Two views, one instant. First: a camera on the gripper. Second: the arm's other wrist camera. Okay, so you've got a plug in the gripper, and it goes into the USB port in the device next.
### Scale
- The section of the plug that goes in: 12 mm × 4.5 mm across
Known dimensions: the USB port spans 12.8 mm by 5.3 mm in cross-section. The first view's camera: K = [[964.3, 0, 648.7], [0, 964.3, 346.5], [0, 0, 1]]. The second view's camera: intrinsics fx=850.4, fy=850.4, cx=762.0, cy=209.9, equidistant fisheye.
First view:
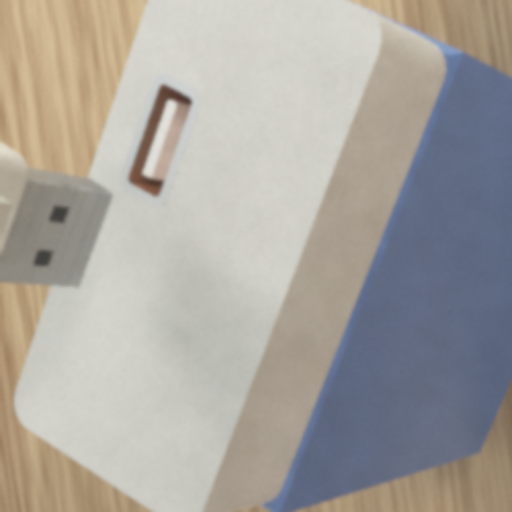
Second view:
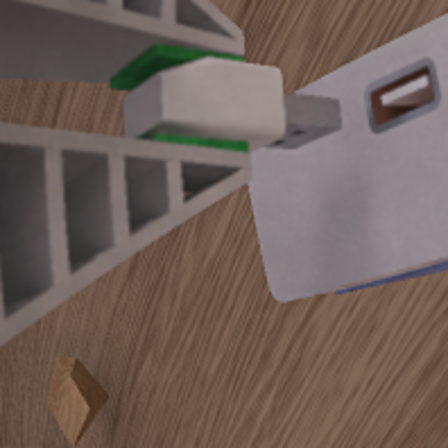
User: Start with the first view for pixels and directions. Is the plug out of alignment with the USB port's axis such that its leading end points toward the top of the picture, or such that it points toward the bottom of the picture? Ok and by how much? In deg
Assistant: 2 deg down
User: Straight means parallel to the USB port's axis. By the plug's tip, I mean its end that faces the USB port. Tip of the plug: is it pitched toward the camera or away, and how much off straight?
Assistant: Toward, 5°
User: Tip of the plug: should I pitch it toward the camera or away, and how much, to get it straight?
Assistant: Away, 5°
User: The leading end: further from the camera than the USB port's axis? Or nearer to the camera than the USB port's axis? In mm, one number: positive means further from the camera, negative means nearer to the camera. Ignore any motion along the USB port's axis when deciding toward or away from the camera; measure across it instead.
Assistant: 3.1
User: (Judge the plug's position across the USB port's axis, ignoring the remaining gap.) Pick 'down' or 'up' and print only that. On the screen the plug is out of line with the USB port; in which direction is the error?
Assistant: down
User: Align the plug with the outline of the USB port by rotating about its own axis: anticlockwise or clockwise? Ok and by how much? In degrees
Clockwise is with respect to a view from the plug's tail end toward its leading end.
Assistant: 1 deg anticlockwise
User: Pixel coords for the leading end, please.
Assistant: x=85, y=233
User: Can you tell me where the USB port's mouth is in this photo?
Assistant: x=159, y=140
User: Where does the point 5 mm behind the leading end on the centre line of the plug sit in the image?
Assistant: x=44, y=228
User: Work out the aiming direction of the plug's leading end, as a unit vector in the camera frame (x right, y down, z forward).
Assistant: [0.37, 0.00, 0.93]
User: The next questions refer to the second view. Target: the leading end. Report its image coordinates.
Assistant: x=316, y=124
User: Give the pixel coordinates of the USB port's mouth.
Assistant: x=401, y=96
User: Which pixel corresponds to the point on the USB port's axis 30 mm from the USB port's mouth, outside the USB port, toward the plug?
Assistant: x=228, y=92
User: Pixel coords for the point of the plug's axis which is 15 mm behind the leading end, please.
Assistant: x=233, y=116
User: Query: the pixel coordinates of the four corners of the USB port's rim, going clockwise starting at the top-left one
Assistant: x=369, y=92, x=428, y=64, x=435, y=101, x=375, y=127
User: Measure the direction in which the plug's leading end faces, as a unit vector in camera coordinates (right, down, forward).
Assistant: [0.37, 0.00, 0.93]
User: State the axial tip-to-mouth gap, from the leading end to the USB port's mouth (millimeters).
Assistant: 6.3
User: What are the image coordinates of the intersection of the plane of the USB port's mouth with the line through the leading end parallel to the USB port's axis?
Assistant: x=347, y=124
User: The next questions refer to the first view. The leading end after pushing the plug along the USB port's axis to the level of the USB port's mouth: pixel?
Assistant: x=129, y=236
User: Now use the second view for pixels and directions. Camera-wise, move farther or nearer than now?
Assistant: Nearer
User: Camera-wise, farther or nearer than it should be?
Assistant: Farther
